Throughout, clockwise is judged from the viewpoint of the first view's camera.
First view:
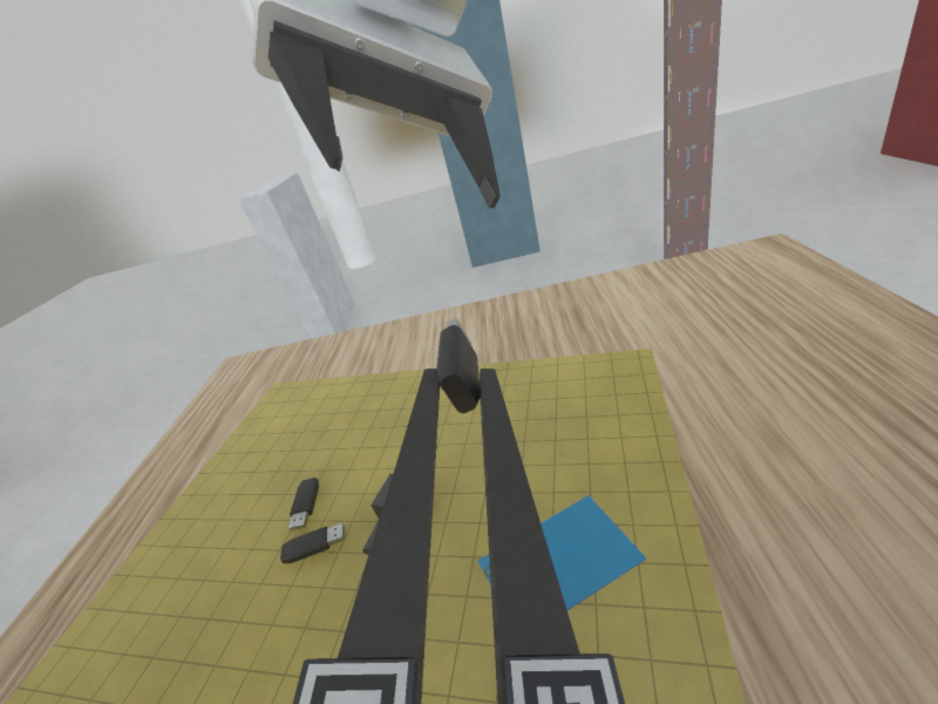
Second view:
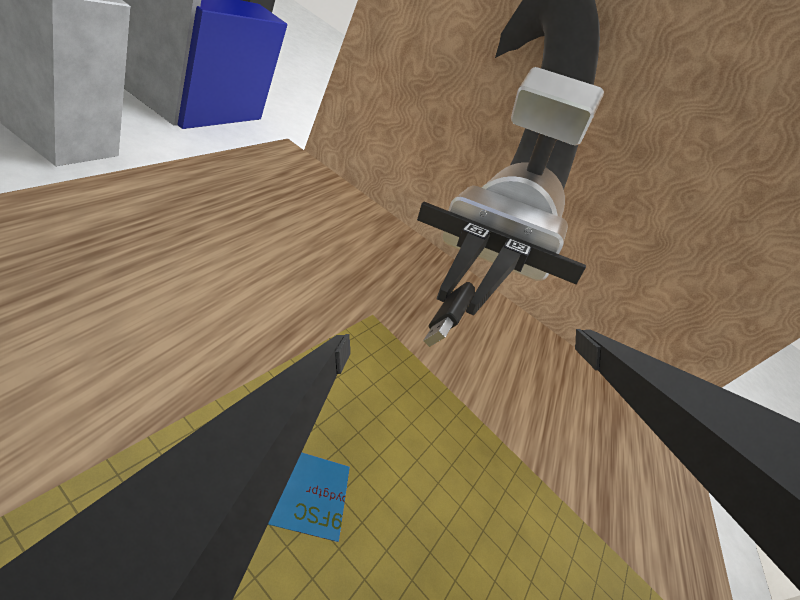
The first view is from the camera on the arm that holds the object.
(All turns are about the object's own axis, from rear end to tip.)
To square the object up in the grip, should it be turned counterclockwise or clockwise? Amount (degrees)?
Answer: Clockwise, 29.5°
